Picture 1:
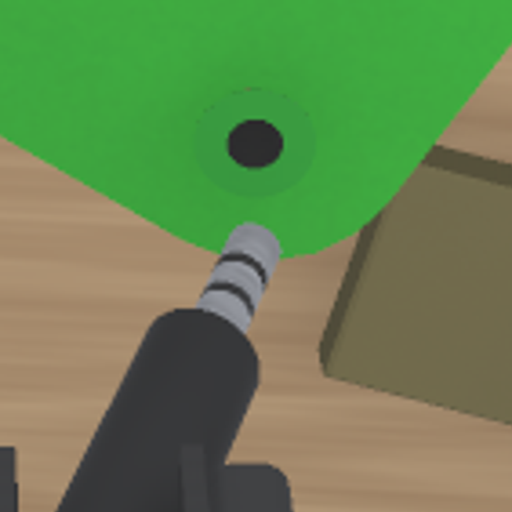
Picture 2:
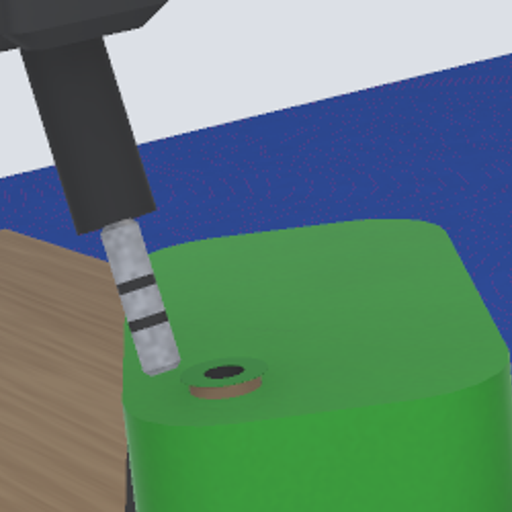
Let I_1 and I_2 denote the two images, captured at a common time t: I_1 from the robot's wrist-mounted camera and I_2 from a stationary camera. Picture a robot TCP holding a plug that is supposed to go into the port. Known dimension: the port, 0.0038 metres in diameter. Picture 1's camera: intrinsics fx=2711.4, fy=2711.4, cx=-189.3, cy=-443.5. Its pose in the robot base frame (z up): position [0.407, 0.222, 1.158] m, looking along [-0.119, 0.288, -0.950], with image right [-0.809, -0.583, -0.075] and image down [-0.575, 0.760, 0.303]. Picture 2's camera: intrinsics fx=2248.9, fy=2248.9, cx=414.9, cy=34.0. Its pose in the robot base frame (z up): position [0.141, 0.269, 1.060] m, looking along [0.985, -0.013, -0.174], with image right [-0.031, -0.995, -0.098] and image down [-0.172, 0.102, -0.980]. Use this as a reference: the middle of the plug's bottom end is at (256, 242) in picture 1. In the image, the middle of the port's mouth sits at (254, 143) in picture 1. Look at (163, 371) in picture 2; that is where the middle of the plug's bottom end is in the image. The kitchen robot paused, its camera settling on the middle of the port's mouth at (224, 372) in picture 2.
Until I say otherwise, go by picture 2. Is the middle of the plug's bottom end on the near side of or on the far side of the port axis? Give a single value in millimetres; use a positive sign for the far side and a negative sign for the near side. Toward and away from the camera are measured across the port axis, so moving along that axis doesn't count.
-3

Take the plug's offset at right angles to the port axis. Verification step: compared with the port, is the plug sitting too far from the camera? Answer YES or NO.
NO

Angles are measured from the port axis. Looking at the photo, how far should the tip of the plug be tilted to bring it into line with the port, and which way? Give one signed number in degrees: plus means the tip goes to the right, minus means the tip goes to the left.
-11°

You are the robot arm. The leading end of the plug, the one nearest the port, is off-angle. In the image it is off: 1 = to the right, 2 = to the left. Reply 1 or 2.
1

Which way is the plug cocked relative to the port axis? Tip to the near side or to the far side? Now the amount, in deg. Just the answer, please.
Near side, 15°

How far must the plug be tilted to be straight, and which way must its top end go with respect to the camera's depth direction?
15 degrees, top end toward the camera

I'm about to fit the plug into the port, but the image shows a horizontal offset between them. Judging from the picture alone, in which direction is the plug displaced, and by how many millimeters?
Left, 5 mm.

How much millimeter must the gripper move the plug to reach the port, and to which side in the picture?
5 mm to the right
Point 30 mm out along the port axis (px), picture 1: (297, 414)
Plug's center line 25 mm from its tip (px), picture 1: (151, 466)
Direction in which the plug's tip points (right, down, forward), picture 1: [0.39, -0.31, 0.87]
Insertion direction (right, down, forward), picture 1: [0.08, -0.30, 0.95]
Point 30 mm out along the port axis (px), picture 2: (186, 51)
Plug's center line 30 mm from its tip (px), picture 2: (64, 53)
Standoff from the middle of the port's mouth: 2 mm
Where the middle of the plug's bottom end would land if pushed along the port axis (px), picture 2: (166, 392)
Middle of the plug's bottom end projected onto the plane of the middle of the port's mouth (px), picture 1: (254, 227)

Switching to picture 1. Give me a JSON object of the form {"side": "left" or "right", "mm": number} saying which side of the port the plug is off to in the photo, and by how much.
{"side": "left", "mm": 1}

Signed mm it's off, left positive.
1 mm
